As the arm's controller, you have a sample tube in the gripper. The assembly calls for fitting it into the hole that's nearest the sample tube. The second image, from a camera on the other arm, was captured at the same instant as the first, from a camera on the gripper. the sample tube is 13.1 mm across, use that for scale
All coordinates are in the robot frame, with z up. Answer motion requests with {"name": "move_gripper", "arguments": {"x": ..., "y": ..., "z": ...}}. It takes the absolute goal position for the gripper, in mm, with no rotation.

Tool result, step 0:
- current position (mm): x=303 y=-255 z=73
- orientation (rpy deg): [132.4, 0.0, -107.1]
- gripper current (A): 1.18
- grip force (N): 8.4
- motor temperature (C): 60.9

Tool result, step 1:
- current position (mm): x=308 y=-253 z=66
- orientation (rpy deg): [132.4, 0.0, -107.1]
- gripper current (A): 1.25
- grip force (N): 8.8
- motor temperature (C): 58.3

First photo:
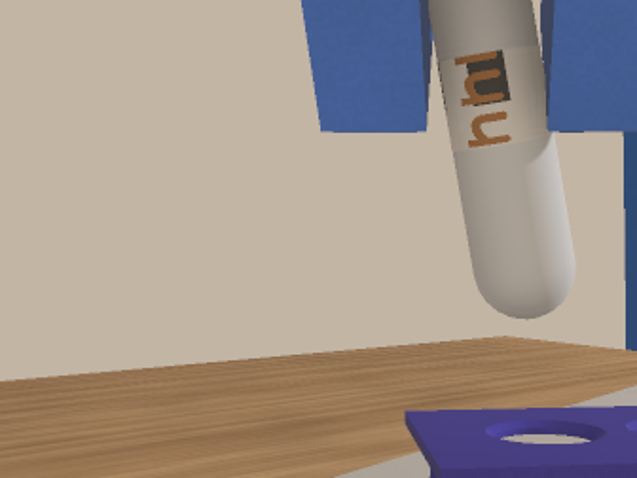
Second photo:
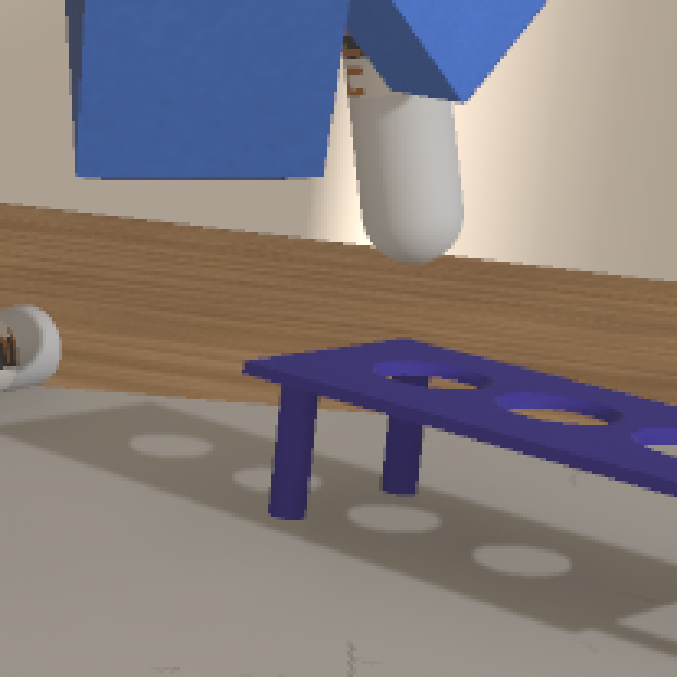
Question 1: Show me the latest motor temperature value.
58.3 C
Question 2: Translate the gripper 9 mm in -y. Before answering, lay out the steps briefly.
Now at x=308 y=-253 z=66
Move by x=0 y=-9 z=0
x: 308 + 0 = 308
y: -253 - 9 = -262
z: 66 + 0 = 66
=> {"name": "move_gripper", "arguments": {"x": 308, "y": -262, "z": 66}}
